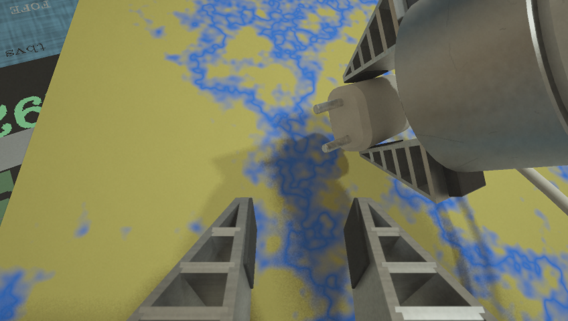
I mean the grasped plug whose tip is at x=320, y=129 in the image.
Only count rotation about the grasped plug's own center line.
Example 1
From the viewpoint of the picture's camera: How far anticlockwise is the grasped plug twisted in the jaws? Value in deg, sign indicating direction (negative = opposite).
-8
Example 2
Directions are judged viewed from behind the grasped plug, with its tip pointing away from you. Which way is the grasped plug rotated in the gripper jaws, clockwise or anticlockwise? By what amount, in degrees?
anticlockwise, 8 deg
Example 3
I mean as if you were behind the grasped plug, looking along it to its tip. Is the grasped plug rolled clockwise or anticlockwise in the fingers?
anticlockwise
